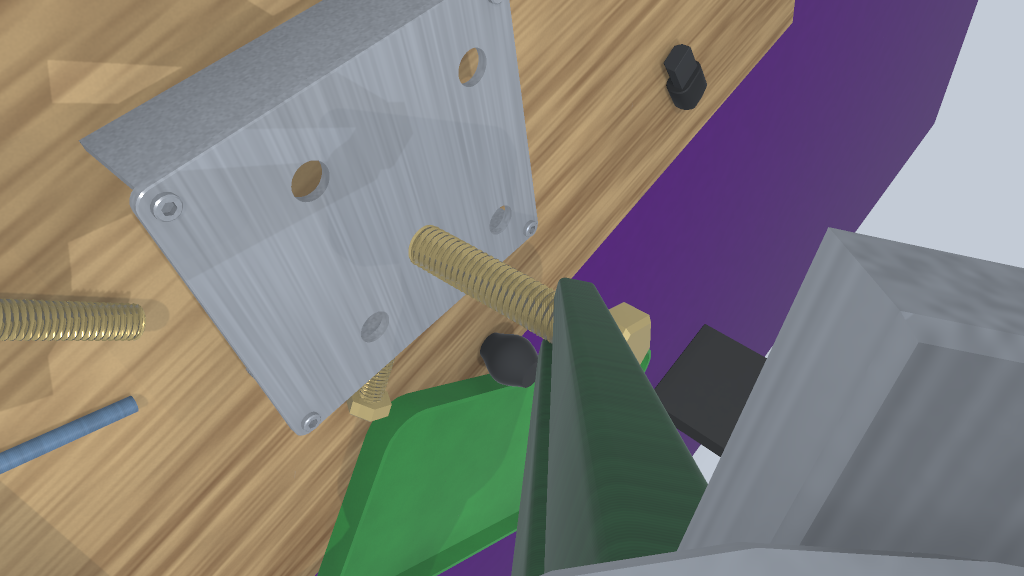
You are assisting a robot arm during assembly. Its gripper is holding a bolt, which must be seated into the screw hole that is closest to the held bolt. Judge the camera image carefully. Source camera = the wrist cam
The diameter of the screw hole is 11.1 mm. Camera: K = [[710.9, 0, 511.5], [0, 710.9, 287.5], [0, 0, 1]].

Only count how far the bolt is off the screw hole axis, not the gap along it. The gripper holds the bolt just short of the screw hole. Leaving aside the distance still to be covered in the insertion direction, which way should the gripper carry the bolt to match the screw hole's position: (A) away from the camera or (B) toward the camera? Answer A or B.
B

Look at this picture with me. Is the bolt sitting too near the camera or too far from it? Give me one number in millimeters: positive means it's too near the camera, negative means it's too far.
-2.4 mm

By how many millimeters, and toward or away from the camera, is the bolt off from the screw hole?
2.4 mm away from the camera.

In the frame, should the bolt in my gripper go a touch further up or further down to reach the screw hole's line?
down

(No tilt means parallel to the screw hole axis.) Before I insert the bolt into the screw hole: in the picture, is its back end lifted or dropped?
Lifted

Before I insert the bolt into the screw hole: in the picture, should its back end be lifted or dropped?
Dropped
